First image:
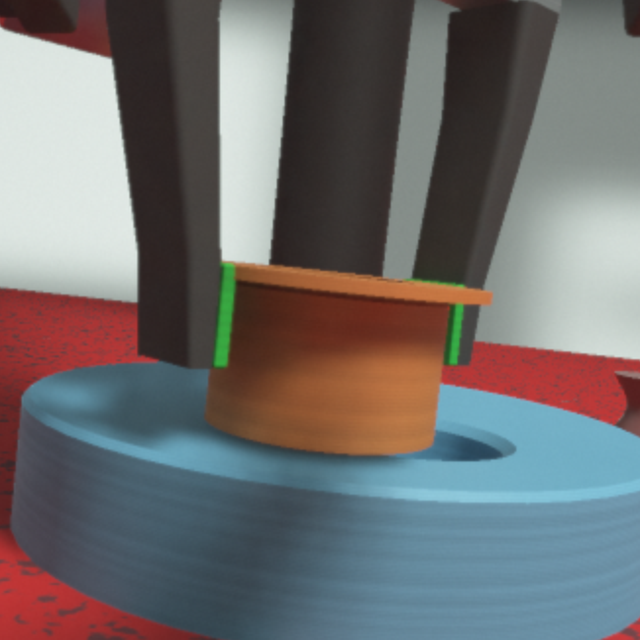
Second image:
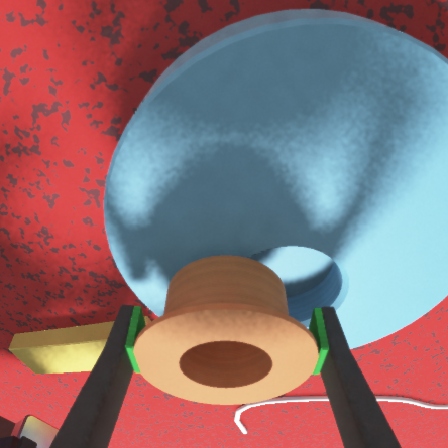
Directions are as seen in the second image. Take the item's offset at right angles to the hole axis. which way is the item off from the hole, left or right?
left
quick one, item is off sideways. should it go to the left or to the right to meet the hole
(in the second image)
to the right
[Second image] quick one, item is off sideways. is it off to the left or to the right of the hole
to the left
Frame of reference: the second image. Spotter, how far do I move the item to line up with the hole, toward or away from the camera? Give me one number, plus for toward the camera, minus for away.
-2 mm
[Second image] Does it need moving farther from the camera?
Yes.
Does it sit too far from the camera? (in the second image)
No.
